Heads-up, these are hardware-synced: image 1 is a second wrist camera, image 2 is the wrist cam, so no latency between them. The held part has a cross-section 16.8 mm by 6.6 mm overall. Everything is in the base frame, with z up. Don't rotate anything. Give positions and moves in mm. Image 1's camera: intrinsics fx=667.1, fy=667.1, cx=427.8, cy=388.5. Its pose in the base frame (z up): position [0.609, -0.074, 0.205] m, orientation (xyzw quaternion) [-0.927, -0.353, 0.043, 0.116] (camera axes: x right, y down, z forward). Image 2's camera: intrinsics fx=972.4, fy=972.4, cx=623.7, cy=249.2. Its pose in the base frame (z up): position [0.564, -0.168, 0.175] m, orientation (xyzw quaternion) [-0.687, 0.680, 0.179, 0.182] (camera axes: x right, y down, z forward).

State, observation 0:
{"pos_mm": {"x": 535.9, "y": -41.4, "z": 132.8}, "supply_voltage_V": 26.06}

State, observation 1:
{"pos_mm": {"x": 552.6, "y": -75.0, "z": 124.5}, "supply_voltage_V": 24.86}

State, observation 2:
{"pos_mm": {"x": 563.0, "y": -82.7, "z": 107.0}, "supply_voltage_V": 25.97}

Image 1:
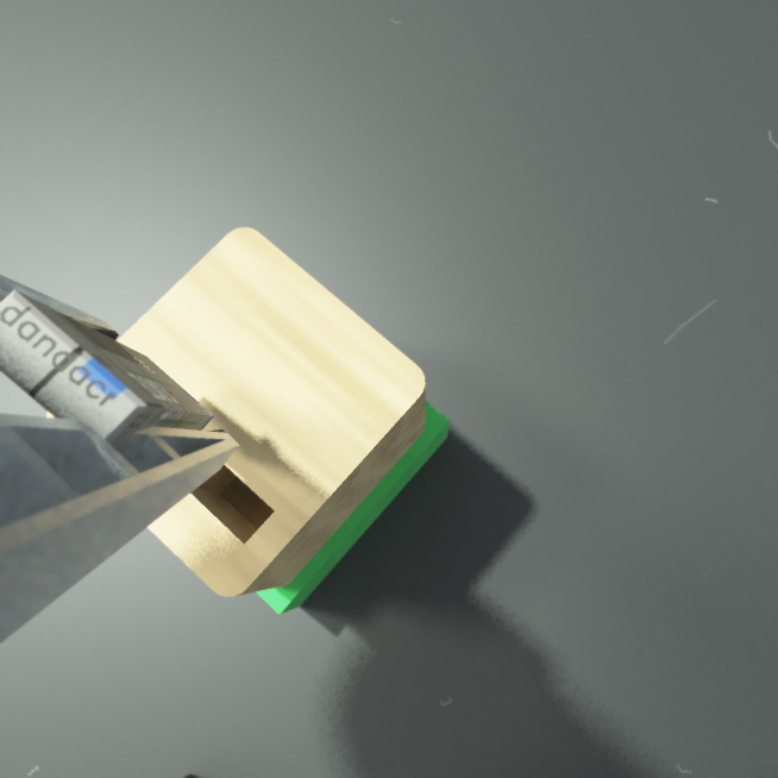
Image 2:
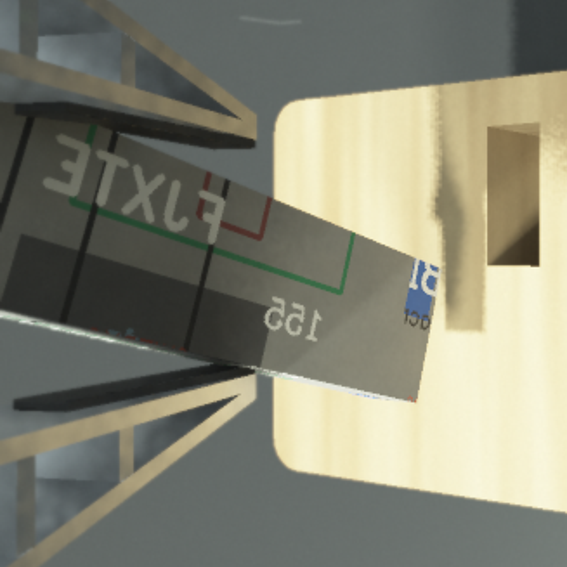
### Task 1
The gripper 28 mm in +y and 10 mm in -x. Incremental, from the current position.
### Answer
{"x": -10.0, "y": 28.0, "z": 0.0}

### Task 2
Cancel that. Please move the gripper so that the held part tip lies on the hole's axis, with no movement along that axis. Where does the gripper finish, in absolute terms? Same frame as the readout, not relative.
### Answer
{"x": 580.9, "y": -89.7, "z": 107.0}
